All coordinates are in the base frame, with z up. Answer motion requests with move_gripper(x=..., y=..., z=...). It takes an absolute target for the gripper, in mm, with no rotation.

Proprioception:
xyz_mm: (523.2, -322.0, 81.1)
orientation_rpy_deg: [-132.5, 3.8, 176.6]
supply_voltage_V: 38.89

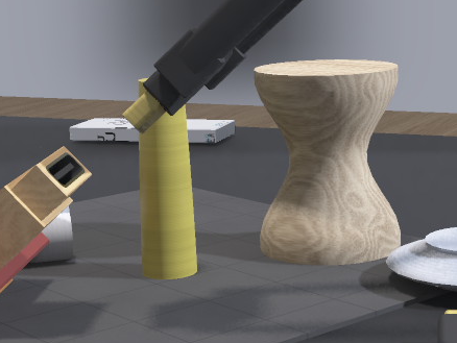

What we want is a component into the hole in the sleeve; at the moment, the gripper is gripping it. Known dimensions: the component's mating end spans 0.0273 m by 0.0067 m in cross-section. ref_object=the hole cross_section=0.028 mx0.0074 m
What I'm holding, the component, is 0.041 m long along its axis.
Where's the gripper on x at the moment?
523.2 mm
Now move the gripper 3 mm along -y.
move_gripper(x=523.2, y=-325.0, z=81.1)
